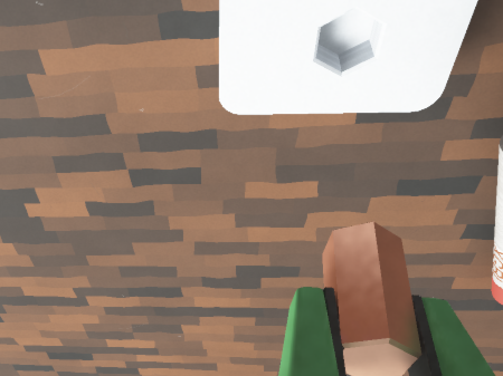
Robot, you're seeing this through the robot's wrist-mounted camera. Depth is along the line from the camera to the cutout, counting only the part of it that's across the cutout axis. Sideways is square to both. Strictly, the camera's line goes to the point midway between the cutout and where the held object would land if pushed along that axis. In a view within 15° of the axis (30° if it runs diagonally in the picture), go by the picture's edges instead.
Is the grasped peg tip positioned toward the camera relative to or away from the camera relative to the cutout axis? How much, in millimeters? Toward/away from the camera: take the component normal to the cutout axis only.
Away, 16.3 mm

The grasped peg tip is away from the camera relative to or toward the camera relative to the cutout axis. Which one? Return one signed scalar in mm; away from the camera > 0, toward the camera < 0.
16.3

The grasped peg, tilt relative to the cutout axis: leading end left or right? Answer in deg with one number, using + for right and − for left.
3

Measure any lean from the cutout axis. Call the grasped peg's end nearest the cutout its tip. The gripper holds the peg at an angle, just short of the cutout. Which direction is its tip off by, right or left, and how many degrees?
Right, 3 degrees

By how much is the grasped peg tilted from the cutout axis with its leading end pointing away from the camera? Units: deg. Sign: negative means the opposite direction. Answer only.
0

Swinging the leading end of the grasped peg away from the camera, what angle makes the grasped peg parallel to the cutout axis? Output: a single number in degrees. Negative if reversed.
0

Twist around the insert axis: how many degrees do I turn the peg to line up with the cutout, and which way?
6°, counterclockwise
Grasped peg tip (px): (360,244)
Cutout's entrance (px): (348,43)
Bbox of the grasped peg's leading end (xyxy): [326, 222, 395, 264]
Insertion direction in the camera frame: [0.10, -0.78, 0.62]
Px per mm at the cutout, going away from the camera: 3.4
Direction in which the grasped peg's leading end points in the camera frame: [0.15, -0.79, 0.59]
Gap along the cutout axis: 55.4 mm
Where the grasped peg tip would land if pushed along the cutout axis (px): (333,101)
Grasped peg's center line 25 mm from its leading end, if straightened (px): (378,339)
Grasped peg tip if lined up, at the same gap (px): (384,185)
